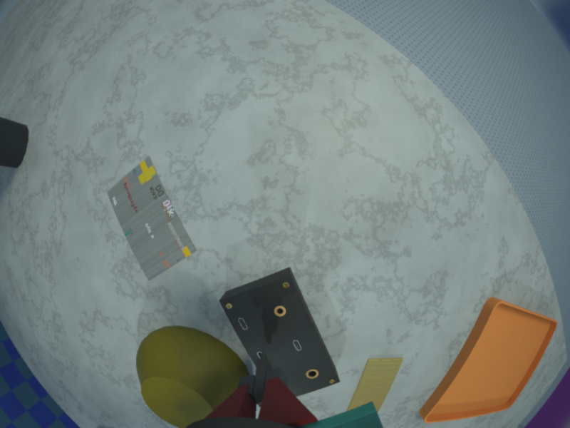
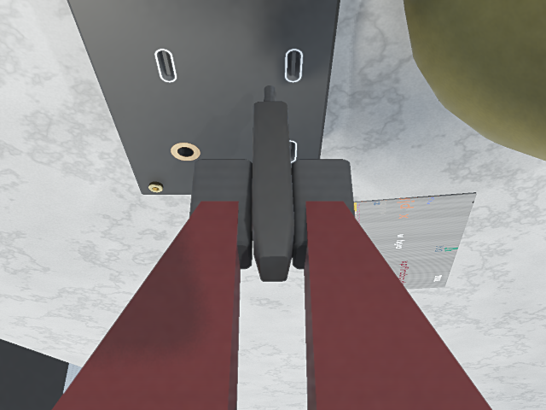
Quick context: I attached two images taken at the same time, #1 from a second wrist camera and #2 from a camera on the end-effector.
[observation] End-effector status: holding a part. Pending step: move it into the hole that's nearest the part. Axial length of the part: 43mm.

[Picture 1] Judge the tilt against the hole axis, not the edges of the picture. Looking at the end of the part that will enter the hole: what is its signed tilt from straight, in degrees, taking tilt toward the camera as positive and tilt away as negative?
8°
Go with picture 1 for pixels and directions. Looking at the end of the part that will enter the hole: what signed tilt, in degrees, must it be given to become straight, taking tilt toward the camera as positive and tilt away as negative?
-8°
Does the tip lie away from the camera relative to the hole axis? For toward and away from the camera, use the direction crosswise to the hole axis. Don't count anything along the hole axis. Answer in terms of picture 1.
No
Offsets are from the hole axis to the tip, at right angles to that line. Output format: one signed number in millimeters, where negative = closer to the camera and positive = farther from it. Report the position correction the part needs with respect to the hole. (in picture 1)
5.8
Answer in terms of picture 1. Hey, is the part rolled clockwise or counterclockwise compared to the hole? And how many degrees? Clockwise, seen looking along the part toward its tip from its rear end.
0 degrees
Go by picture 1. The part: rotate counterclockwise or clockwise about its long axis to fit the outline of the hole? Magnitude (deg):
0 degrees
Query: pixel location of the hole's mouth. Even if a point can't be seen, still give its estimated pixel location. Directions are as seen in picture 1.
(261, 356)
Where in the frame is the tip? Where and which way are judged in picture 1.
(265, 356)
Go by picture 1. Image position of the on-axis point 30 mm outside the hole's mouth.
(256, 383)
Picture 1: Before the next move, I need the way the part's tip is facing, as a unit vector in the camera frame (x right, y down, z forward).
[-0.04, -0.14, 0.99]
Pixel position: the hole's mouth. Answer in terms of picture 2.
(293, 66)
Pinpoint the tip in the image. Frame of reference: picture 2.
(269, 100)
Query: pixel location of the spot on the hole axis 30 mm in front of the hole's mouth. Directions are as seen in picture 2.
(297, 181)
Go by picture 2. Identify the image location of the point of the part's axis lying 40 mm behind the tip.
(273, 254)
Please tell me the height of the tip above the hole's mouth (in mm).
6.5 mm
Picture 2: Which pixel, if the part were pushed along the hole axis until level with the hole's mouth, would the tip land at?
(269, 78)
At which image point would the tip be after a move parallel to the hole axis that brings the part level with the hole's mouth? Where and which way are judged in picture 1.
(265, 351)
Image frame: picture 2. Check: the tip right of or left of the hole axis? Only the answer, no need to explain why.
Left
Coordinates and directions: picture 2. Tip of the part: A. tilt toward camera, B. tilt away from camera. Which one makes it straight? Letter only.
A
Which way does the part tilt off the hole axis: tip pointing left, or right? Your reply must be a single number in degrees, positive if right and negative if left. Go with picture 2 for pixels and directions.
-1
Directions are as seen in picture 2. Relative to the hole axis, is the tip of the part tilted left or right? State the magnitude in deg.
Left, 1 degree
